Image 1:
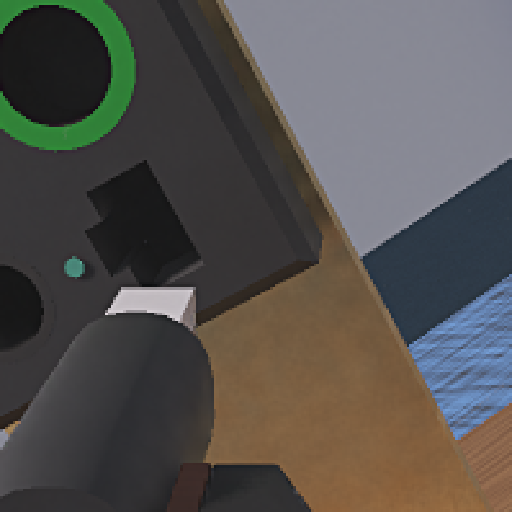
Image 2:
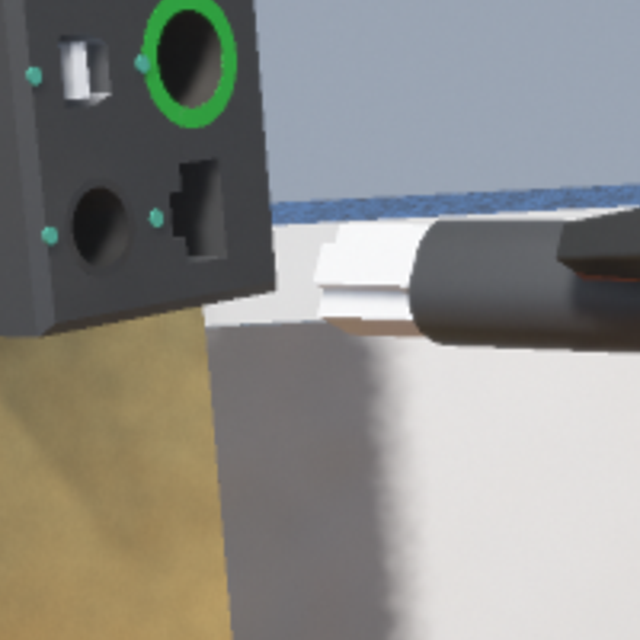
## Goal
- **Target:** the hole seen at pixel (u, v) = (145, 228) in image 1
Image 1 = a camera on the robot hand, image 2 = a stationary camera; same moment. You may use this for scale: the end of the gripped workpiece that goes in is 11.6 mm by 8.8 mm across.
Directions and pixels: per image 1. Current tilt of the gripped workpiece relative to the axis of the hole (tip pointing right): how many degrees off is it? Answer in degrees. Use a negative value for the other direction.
0

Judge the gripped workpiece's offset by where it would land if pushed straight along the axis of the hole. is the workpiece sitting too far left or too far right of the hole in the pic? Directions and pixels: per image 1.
too far right

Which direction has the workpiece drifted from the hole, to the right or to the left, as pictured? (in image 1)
It has drifted to the right.

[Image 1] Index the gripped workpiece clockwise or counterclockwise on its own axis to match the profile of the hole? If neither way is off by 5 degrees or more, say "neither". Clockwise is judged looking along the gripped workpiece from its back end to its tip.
Counterclockwise

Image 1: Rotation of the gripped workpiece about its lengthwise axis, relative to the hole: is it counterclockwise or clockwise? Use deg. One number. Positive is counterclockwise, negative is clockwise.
-28

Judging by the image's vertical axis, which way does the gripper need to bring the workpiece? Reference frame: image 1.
Up

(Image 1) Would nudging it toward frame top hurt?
No
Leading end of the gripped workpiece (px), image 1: (161, 349)
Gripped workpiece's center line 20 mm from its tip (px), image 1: (132, 412)
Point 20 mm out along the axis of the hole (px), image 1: (118, 269)
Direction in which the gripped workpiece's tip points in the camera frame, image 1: [0.00, -0.35, 0.94]
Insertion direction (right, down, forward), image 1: [0.00, -0.35, 0.94]
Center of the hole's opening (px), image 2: (203, 210)
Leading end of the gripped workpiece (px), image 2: (344, 279)
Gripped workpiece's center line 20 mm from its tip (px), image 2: (475, 283)
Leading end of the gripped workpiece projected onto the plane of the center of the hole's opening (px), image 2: (209, 275)
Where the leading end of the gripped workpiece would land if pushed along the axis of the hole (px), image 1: (186, 295)

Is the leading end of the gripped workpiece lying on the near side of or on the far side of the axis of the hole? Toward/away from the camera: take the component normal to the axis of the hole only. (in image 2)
Far side

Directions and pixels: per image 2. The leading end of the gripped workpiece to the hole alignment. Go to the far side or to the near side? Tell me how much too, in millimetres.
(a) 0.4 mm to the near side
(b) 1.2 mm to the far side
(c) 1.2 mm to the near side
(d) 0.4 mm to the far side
c
